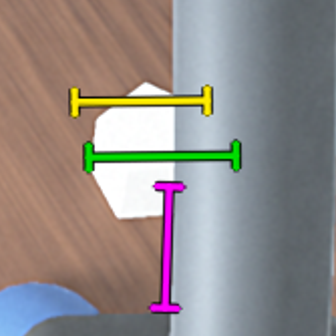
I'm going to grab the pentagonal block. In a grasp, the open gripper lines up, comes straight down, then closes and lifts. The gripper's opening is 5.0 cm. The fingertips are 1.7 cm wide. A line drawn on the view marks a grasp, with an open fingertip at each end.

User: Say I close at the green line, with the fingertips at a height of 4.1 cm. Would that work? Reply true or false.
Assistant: false
